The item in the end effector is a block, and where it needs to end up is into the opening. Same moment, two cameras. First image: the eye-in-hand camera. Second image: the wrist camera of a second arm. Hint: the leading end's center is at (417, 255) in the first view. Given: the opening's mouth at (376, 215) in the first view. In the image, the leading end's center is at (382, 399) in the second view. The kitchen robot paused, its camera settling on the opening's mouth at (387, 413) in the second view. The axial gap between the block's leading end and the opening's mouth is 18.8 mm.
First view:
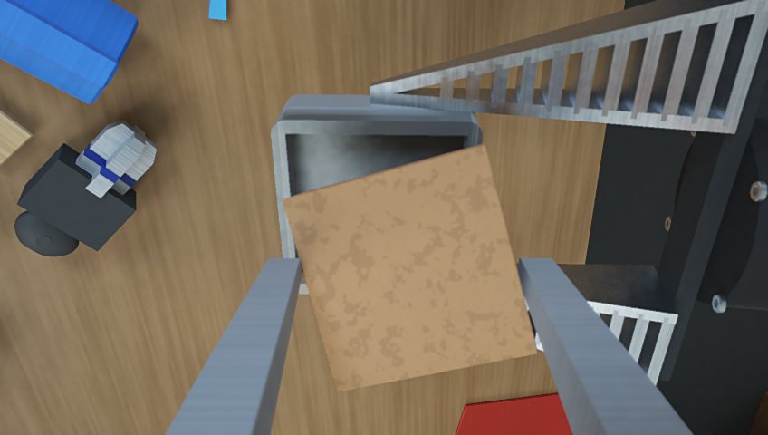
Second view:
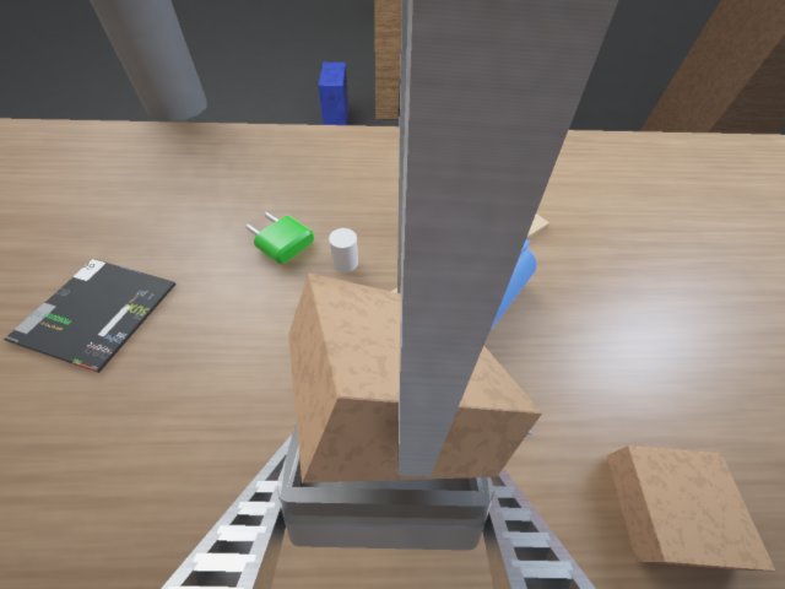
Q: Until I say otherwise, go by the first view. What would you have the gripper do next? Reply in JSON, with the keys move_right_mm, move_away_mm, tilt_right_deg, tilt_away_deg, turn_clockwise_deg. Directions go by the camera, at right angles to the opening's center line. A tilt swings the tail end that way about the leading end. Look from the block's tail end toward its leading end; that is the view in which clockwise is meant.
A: {"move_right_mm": -11.2, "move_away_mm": -1.6, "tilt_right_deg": 8, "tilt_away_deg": 20, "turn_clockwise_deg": 17}
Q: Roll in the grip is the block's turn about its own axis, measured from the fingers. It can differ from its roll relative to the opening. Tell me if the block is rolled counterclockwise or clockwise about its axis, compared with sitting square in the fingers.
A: counterclockwise
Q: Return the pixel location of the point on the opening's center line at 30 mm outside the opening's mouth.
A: (372, 274)
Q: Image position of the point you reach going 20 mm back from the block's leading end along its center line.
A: (408, 274)
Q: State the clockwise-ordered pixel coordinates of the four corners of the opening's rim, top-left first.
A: (285, 133), (468, 135), (456, 286), (297, 283)
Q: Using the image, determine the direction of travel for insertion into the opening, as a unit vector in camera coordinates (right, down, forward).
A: [0.03, -0.48, 0.88]
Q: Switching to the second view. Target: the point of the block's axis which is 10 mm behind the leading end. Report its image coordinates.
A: (396, 370)
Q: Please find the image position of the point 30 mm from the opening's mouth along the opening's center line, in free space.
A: (389, 339)
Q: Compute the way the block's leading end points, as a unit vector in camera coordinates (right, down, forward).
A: [-0.37, 0.86, 0.36]
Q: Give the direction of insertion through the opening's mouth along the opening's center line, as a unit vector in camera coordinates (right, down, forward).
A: [-0.03, 0.86, 0.52]
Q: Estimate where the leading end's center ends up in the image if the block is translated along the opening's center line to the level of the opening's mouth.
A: (381, 444)
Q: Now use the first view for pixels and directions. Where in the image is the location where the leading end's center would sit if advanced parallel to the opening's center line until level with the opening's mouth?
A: (415, 220)
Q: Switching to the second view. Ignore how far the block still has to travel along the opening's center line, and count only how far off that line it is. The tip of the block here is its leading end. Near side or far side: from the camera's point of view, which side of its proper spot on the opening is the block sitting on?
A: Near side
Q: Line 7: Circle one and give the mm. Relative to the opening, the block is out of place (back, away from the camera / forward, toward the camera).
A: Forward, toward the camera, 11.2 mm
